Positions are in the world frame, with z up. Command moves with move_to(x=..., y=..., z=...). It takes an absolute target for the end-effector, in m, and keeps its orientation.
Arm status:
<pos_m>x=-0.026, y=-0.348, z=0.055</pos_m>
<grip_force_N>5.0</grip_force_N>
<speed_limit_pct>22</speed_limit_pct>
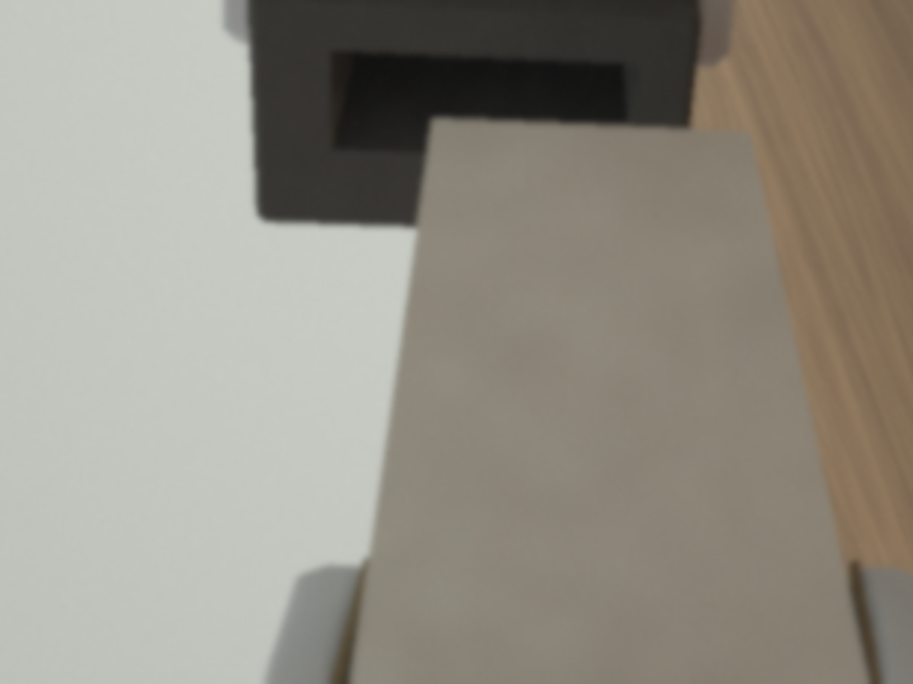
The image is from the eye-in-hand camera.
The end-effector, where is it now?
x=-0.026, y=-0.348, z=0.055
